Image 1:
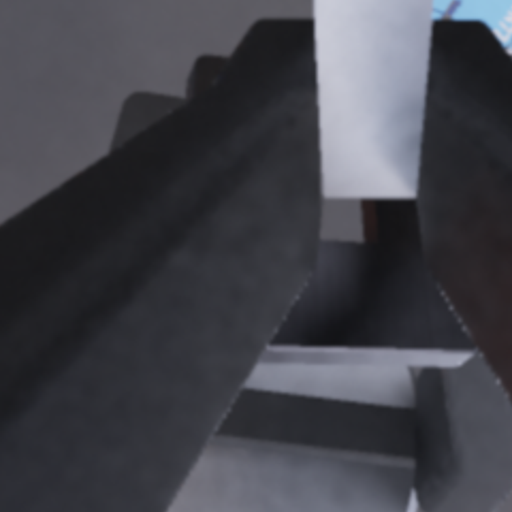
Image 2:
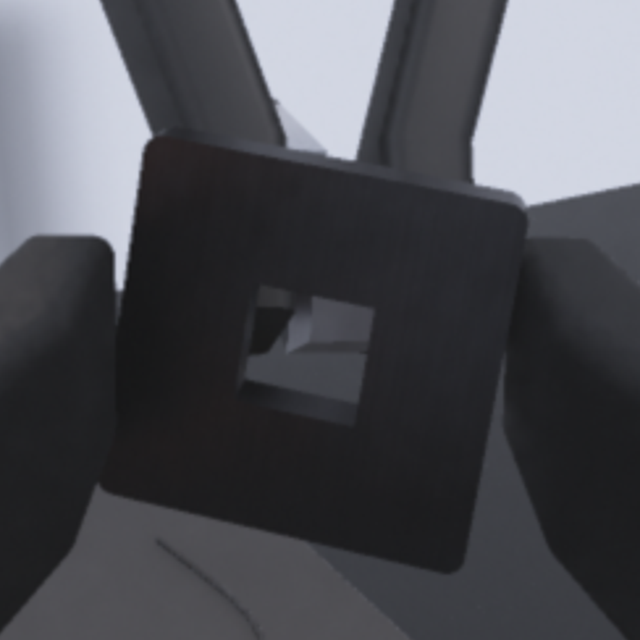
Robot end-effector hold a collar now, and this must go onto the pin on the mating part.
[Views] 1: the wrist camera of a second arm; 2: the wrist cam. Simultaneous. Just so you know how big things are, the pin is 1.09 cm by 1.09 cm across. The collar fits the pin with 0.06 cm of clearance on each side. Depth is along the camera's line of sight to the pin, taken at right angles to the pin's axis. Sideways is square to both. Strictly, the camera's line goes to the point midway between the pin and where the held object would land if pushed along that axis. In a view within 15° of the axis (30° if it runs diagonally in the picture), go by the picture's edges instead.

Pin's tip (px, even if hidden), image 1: (369, 164)
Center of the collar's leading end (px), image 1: (331, 193)
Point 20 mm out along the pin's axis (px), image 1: (368, 238)
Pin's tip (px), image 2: (342, 310)
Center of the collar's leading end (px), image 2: (311, 335)
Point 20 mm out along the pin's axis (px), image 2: (390, 386)
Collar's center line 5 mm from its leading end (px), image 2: (303, 355)
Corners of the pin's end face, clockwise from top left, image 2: (313, 279), (375, 279), (371, 341), (309, 341)
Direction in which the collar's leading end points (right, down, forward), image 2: [0.15, -0.10, 0.98]
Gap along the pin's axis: 7.3 mm
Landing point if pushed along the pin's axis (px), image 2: (298, 310)
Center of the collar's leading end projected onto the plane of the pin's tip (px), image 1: (329, 164)
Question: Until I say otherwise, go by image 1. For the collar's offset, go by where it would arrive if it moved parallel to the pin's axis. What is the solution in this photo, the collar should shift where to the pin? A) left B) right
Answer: B
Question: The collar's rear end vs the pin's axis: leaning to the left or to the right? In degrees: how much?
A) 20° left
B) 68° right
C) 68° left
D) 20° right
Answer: A
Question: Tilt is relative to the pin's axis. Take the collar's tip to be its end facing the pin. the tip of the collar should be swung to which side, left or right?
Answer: left
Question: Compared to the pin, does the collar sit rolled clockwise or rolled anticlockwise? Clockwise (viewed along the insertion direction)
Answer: Clockwise
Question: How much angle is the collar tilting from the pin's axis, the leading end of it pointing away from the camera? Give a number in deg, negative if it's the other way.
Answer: -2
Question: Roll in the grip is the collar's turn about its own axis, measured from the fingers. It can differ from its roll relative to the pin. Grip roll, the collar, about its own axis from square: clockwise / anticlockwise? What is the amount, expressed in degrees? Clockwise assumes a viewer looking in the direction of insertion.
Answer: 9° clockwise
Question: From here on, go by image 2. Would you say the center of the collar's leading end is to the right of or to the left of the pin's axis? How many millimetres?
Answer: 4.1 mm left
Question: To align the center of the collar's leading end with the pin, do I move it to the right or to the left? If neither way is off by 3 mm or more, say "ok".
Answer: Right
